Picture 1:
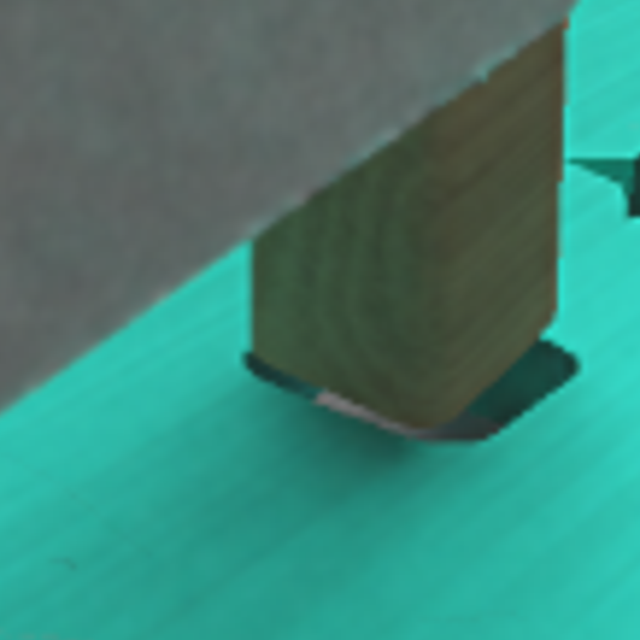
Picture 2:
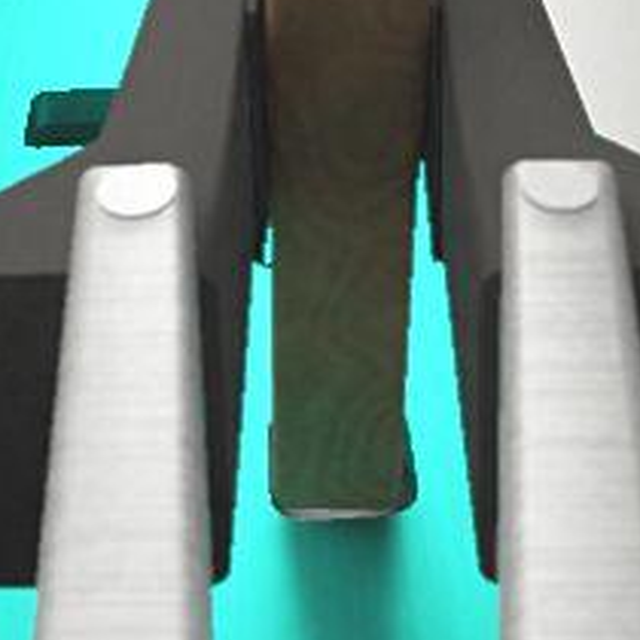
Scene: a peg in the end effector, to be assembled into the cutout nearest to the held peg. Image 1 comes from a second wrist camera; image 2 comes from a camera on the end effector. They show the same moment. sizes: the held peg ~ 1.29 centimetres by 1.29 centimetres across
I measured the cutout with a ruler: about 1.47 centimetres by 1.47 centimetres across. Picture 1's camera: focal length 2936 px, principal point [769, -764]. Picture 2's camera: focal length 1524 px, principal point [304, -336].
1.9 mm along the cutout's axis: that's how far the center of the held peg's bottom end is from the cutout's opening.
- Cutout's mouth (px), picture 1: [414, 359]
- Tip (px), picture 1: [405, 325]
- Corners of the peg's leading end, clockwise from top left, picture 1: [231, 347], [380, 222], [573, 303], [432, 440]
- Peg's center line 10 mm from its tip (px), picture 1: [408, 162]
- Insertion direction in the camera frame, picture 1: [-0.15, 0.99, 0.06]
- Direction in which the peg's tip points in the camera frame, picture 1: [-0.05, 0.96, 0.29]
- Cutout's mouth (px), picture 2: [341, 458]
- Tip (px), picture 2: [335, 447]
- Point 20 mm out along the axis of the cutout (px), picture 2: [337, 293]
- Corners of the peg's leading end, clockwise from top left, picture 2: [274, 389], [396, 391], [401, 510], [270, 508]
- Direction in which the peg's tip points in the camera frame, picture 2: [0.00, 0.86, 0.51]
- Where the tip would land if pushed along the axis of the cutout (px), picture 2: [336, 462]
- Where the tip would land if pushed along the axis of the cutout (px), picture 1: [400, 359]
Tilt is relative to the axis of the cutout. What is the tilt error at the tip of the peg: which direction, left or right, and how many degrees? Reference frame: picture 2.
Left, 1.7°
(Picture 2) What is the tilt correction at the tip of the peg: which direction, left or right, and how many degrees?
Right, 1.7°
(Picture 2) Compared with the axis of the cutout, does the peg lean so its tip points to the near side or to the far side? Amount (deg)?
Far side, 14.3 deg
